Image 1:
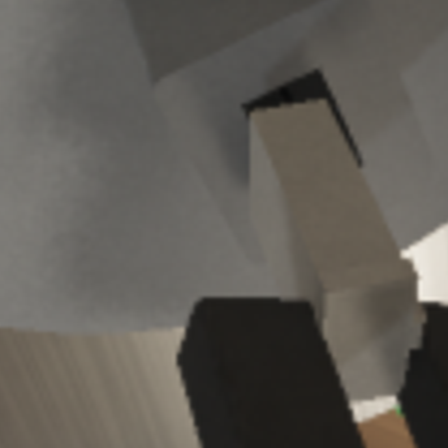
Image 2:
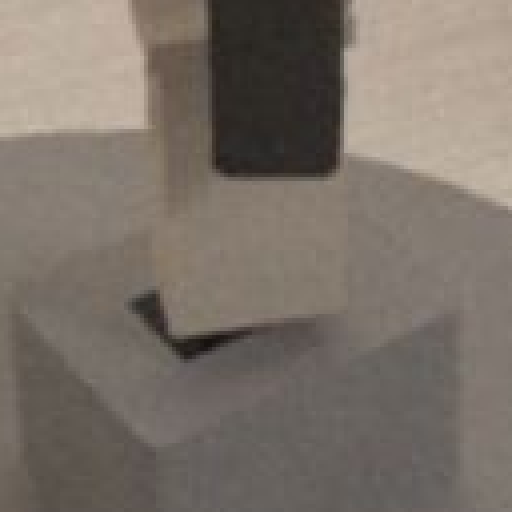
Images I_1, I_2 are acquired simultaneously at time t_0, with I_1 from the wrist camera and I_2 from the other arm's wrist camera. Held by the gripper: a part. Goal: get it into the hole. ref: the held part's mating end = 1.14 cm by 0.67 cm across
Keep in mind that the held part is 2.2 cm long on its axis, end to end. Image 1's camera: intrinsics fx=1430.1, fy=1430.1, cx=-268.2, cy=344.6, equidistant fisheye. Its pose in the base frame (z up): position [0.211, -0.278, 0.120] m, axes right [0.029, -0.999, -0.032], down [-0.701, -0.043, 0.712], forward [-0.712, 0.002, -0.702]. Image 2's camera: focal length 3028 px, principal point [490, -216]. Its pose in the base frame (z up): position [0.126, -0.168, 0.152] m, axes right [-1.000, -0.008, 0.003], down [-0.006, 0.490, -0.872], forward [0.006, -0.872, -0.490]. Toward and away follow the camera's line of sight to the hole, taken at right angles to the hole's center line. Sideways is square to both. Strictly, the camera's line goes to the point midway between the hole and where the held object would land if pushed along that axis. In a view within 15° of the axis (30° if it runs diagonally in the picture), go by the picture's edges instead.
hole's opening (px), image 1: [304, 135]
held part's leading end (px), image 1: [285, 155]
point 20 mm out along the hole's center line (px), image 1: [372, 297]
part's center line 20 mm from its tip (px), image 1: [357, 324]
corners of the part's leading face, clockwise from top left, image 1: [248, 109], [324, 96], [320, 199], [248, 212]
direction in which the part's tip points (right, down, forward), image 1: [0.00, -0.72, 0.69]
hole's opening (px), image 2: [234, 296]
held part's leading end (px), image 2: [249, 296]
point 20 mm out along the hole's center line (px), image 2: [222, 42]
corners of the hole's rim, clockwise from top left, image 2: [125, 302], [280, 233], [342, 290], [185, 362]
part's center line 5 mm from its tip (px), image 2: [247, 233]
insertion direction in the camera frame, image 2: [0.00, 0.87, 0.49]
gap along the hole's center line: 1.5 mm
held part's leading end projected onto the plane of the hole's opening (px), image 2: [250, 314]
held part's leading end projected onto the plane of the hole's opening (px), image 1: [281, 145]
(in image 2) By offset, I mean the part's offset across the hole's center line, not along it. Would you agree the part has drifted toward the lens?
Yes
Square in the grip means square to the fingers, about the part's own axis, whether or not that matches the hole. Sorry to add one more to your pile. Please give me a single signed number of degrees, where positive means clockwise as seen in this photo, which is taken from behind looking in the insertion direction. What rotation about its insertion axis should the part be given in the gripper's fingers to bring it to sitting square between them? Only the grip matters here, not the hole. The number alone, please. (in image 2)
15.4
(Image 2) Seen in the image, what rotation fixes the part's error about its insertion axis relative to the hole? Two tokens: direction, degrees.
anticlockwise 21.5
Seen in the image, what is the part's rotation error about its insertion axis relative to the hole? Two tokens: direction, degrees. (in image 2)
clockwise 21.5
